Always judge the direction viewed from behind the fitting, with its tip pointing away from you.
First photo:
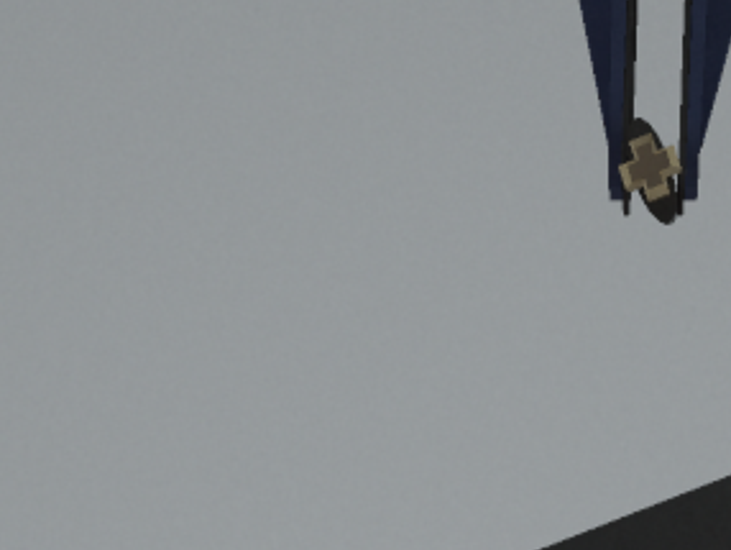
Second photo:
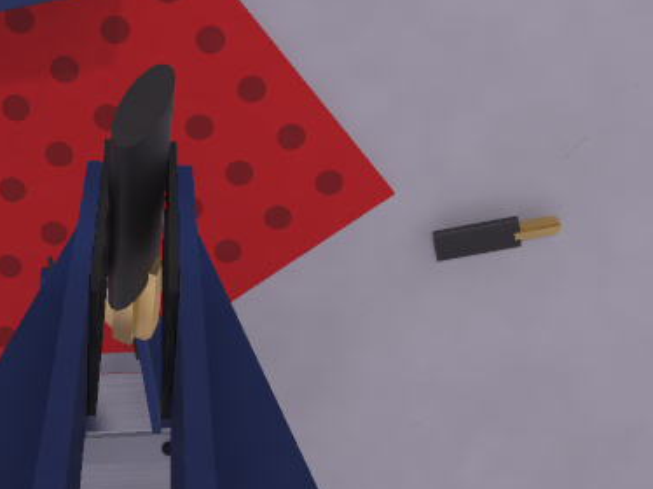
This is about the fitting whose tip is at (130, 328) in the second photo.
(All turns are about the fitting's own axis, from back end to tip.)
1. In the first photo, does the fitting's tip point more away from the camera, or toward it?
Toward

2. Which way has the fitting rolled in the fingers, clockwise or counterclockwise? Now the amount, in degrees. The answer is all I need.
Clockwise, 21°
